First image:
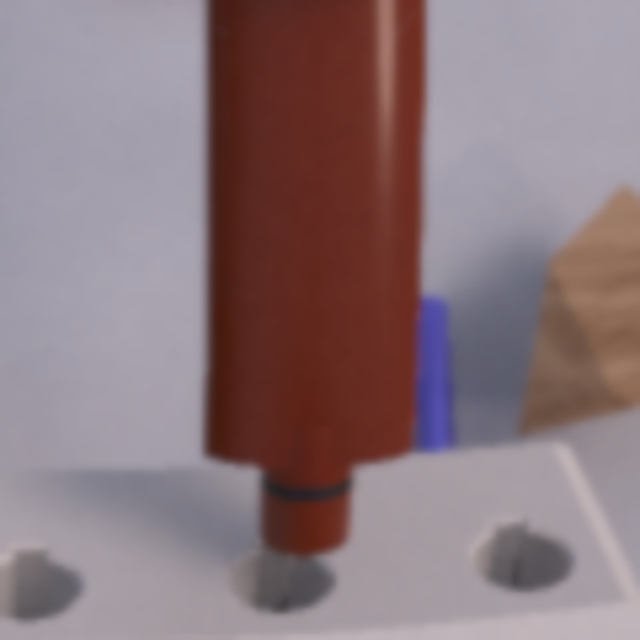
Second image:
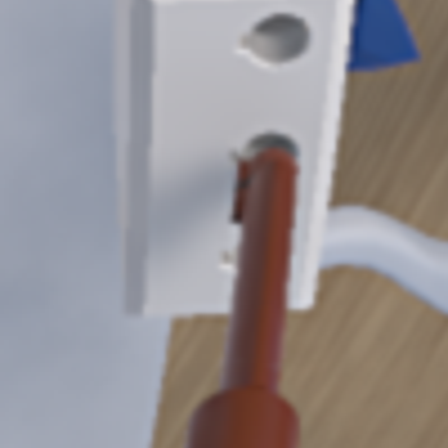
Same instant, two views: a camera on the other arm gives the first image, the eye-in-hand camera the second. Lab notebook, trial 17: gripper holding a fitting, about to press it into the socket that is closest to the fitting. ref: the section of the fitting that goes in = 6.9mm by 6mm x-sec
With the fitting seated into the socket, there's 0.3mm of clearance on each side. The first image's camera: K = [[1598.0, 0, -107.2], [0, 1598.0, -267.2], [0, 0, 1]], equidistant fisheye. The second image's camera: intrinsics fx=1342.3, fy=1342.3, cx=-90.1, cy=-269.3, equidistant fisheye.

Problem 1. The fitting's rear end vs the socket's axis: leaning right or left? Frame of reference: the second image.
Left
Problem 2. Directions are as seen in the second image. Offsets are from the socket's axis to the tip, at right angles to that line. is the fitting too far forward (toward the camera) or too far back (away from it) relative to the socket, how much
too far forward, 1.3 mm
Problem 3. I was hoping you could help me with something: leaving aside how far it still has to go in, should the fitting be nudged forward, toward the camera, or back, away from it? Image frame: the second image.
back
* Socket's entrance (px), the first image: (280, 577)
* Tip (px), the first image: (304, 536)
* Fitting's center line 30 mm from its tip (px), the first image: (316, 83)
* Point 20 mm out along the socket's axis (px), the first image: (300, 317)
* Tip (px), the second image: (272, 167)
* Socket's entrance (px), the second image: (268, 157)
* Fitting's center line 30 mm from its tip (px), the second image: (251, 370)
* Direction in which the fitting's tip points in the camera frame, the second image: [0.27, -0.38, 0.88]
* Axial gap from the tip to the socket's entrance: 0.34 cm
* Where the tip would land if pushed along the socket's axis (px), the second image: (269, 148)
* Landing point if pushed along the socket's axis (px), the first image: (300, 576)
